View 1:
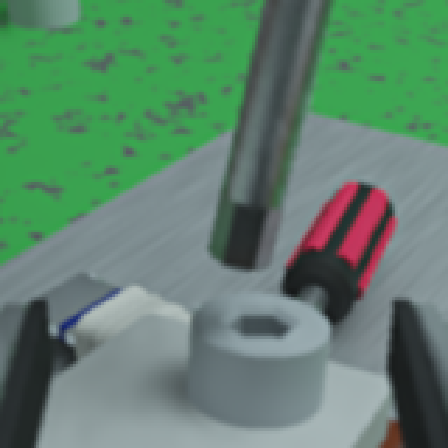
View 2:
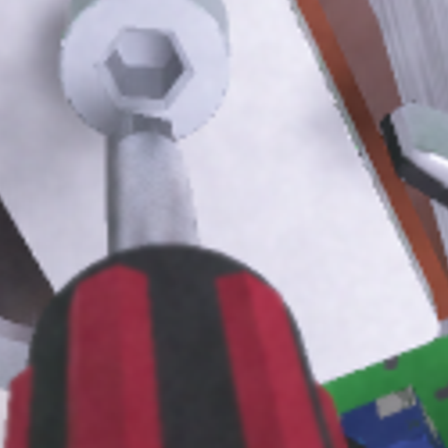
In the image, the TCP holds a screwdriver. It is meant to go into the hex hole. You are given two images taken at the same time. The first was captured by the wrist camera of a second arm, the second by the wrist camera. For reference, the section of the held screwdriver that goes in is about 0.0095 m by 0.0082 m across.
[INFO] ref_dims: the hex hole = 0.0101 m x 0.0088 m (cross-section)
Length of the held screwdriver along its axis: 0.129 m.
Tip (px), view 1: [237, 262]
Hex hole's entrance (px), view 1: [260, 321]
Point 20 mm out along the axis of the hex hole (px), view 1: [270, 197]
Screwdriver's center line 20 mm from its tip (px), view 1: [268, 130]
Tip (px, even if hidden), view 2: [143, 147]
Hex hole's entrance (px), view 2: [144, 69]
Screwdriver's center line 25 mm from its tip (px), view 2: [150, 212]
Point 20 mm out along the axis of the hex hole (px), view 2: [140, 137]
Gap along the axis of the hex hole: 11.0 mm
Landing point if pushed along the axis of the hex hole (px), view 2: [145, 109]
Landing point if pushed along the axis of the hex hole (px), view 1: [232, 330]

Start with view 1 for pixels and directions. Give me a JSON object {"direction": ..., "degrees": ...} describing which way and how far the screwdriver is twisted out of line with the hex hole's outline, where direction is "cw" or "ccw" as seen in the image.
{"direction": "cw", "degrees": 7}

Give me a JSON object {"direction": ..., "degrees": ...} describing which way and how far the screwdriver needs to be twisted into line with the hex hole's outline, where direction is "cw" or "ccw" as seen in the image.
{"direction": "ccw", "degrees": 7}

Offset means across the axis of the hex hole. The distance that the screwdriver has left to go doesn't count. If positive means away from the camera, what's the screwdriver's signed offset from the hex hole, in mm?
-3.7 mm

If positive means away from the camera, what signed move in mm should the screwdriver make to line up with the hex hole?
+3.7 mm

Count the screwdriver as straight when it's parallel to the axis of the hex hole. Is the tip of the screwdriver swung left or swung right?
It's swung left.

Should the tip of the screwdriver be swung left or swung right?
It should be swung right.

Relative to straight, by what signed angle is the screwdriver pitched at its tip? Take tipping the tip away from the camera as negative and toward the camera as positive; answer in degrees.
+3°

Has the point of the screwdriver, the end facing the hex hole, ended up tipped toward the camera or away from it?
Toward the camera

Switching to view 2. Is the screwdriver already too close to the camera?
No
